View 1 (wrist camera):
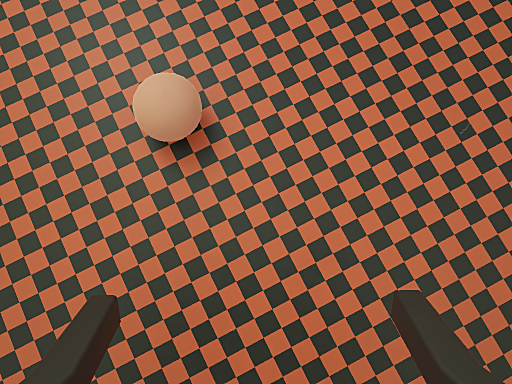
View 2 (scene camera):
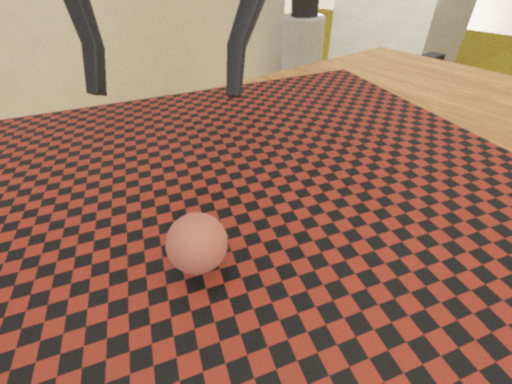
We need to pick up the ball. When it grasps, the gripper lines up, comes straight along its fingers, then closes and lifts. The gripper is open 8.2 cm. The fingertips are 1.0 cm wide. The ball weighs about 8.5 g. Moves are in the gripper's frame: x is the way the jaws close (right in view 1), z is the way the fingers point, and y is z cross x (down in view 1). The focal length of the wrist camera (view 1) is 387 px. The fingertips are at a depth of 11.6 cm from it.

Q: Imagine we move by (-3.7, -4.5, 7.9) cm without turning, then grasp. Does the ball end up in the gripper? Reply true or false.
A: true
